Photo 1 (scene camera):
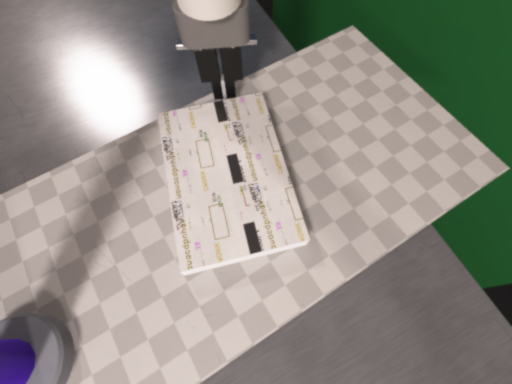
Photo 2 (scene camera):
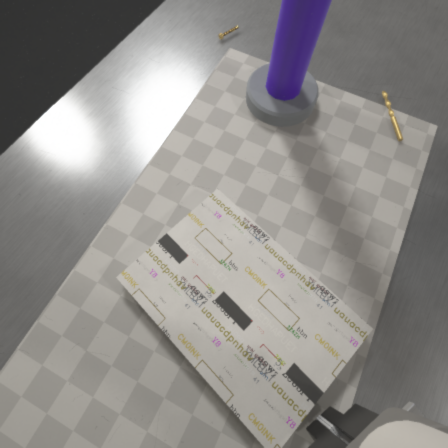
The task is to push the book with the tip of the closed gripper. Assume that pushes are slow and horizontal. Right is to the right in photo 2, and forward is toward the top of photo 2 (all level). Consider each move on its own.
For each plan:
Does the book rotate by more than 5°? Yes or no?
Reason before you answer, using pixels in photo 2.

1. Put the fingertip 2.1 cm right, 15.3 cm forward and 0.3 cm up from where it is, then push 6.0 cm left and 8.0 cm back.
Center of mass: (240, 303)
Path: (326, 247) to (271, 331)
Looking along the push, its line passes 3.7 cm left of the center of mass.
Pushing on the left turns it clockwise.
Answer: Yes

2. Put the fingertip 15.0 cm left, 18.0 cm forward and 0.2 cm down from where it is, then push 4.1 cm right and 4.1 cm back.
Center of mass: (240, 303)
Path: (160, 223) to (198, 262)
The line of the push goes through the center of mass.
That leaves almost no lever to turn it.
Answer: No

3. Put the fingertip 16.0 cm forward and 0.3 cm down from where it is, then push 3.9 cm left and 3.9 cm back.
Center of mass: (240, 303)
Path: (302, 242) to (267, 279)
Looking along the push, its line passes 0.2 cm left of the center of mass.
That leaves almost no lever to turn it.
Answer: No
